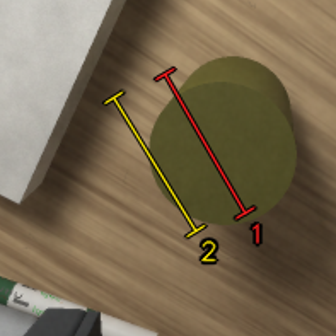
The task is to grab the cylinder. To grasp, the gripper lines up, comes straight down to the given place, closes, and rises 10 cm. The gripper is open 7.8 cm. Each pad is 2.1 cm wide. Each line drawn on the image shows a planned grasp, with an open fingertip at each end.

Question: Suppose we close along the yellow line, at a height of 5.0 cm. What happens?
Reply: It slips out as the fingers close.
